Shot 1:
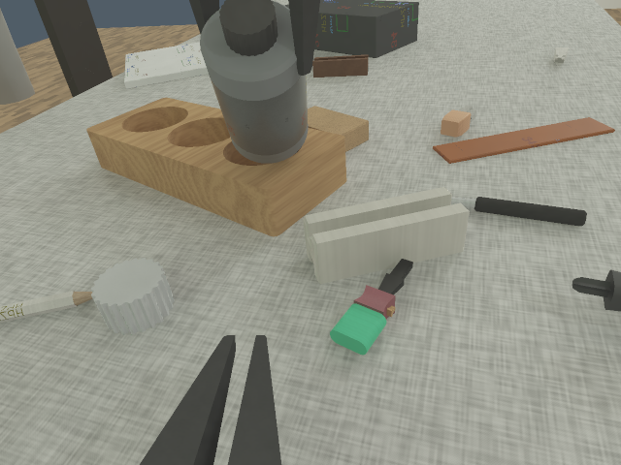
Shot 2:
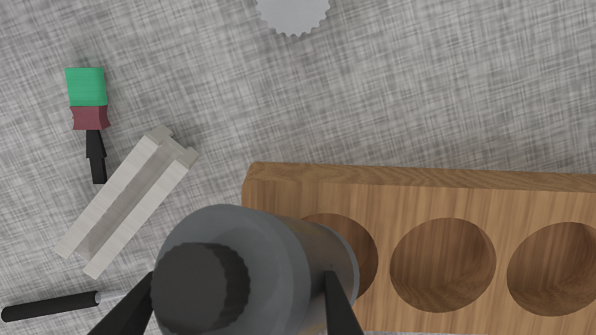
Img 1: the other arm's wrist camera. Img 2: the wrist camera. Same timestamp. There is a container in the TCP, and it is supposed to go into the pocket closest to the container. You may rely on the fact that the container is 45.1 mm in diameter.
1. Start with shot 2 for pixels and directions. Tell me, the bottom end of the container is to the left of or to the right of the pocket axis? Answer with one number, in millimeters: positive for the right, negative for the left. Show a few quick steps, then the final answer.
Leading end at (309, 275), pocket at (325, 262)
Gap along the axis ≈ 11.9 mm
Pushed straight in, it lands at (308, 262)
Its miss has a component of 16.5 px to the left
Scale that way ≈ 2.21 px/mm
Offset = 16.5 / 2.21 = 7.5 mm
Answer: -7.5

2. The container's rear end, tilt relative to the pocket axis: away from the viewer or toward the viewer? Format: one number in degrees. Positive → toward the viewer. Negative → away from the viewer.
+30

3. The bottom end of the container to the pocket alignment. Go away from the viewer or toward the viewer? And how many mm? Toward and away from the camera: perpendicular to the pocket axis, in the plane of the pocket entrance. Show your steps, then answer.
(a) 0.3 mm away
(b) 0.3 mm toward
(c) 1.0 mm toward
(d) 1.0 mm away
Shot 2: leading end at (309, 275), pocket at (325, 262)
Shot 1: leading end at (269, 130), pocket at (262, 146)
Let g be the gap along the axis, d the offset away from shot 2's camera, and s the offset to the right in shot 2
s ≈ -7.5 mm
In shot 2 it looks 4.6 mm out along the axis: 0.48 g + 0.88 d + 0.03 s = 4.6
In shot 1 it looks 8.6 mm out along the axis: 0.91 g + 0.32 d + 0.25 s = 8.6
Solving: g = 11.9 mm, d = -1.0 mm
Answer: d

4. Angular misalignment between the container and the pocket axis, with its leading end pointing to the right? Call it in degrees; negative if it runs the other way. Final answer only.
+19
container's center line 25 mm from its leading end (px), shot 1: (264, 104)
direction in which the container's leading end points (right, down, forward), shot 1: [0.03, 0.34, 0.94]
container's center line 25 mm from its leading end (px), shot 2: (285, 278)
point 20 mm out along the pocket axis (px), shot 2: (327, 286)
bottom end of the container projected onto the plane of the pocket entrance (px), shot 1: (272, 149)

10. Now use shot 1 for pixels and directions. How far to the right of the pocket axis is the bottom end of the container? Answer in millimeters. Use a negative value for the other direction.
+5.3

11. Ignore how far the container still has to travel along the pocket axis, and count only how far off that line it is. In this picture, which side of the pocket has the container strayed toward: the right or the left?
It has strayed toward the right.
